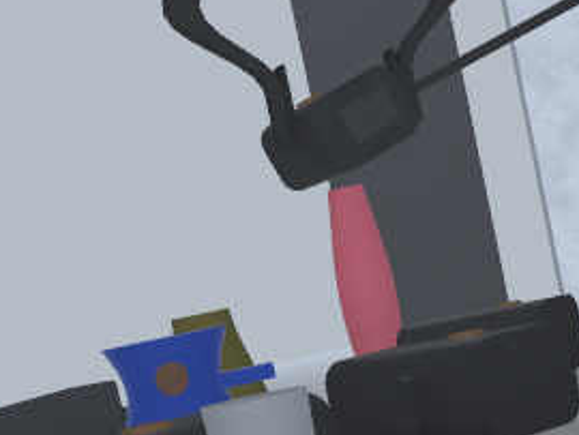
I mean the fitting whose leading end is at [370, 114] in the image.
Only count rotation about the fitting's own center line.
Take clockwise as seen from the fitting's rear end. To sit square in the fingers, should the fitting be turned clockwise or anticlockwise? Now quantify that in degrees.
anticlockwise, 20°
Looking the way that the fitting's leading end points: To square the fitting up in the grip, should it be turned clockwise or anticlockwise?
anticlockwise
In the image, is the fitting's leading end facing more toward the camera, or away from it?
toward
